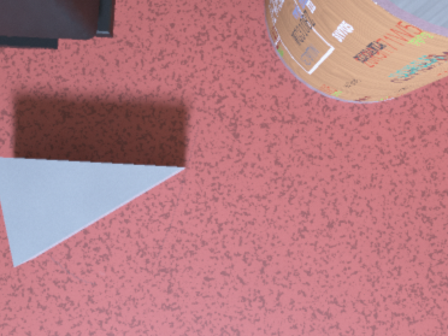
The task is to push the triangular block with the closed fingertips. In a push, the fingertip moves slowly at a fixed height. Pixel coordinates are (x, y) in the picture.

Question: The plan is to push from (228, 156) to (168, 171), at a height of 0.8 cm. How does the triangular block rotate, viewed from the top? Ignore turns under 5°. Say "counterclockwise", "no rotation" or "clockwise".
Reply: no rotation
